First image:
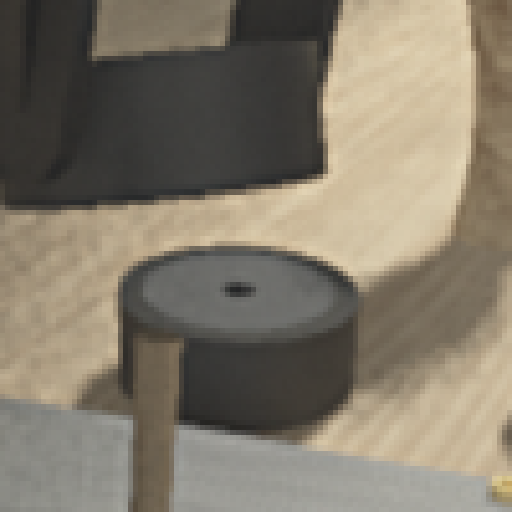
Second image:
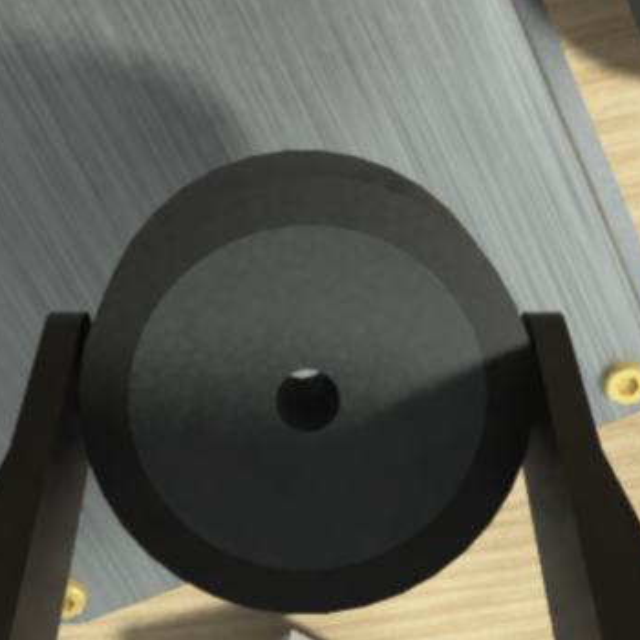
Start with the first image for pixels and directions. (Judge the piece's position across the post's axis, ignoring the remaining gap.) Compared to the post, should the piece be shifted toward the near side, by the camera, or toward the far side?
Toward the near side, 3.3 mm.
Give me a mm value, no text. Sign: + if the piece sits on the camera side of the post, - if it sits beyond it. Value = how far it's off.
-3.3
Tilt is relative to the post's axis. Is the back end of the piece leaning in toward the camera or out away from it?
away
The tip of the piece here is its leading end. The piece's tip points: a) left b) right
b
